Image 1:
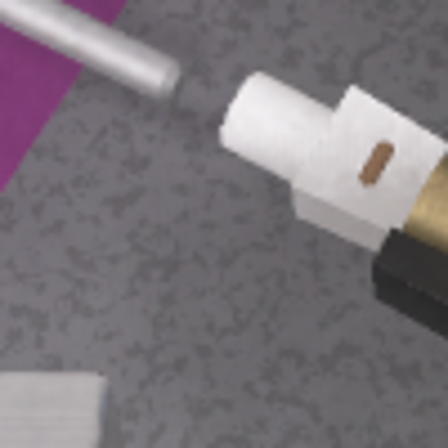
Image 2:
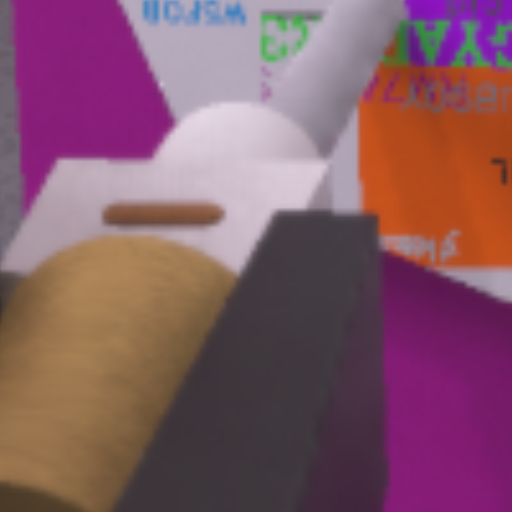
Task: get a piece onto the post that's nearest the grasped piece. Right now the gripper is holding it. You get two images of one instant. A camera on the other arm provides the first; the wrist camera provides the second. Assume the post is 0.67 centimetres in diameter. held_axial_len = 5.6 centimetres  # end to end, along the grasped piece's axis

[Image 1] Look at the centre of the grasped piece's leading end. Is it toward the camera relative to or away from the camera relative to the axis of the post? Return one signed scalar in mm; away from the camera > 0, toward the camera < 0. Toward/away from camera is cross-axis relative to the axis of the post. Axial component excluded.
-3
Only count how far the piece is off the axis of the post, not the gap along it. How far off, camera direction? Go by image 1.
3 mm too close to the camera.
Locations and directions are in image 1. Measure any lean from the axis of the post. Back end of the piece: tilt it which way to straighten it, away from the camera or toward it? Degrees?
Toward the camera, 3°
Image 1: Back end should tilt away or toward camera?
toward
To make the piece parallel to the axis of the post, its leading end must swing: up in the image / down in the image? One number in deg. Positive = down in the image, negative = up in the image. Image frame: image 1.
1
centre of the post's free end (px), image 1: (179, 86)
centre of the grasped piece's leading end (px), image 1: (240, 108)
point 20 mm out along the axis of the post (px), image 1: (299, 146)
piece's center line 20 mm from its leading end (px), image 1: (364, 173)
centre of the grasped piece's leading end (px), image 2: (242, 181)
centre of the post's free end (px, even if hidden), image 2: (268, 174)
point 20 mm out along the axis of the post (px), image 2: (212, 266)
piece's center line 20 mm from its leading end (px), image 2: (177, 301)
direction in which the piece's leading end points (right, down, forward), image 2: [-0.01, -0.35, 0.94]
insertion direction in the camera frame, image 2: [-0.01, -0.29, 0.96]
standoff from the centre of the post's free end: 11 mm
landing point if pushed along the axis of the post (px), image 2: (270, 138)
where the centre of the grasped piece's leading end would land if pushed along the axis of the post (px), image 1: (176, 76)
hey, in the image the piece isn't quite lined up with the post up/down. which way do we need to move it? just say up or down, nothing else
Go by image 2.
down
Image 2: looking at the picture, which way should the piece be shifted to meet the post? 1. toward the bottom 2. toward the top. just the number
1
